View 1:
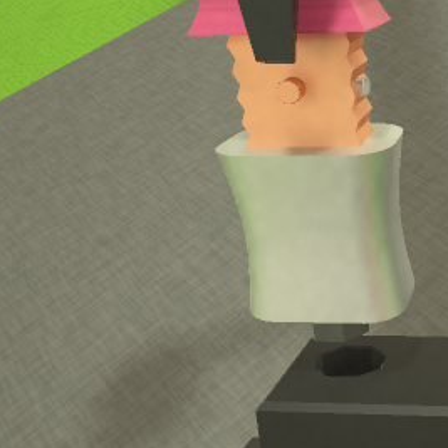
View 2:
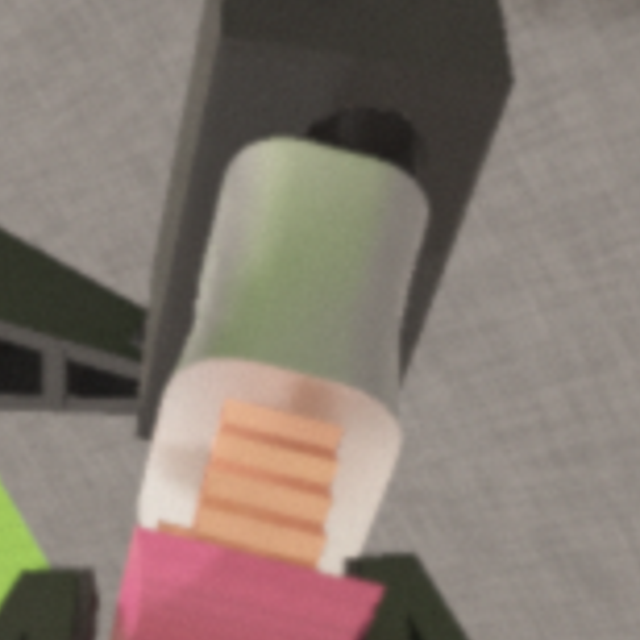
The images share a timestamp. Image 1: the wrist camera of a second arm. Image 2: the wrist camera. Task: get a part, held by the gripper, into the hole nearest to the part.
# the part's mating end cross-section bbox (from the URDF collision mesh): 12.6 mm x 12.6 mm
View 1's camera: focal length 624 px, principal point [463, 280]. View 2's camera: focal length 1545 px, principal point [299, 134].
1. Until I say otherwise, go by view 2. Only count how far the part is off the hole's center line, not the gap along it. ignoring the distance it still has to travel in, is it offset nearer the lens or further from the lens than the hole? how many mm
nearer the lens, 1.2 mm
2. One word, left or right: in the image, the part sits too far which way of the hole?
left
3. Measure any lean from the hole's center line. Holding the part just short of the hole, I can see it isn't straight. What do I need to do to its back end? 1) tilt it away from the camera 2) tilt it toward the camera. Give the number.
1
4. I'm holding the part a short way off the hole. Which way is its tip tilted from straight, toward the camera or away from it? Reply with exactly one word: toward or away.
away
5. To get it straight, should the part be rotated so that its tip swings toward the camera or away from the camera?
Toward the camera
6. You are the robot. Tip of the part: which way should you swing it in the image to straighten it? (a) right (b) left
b
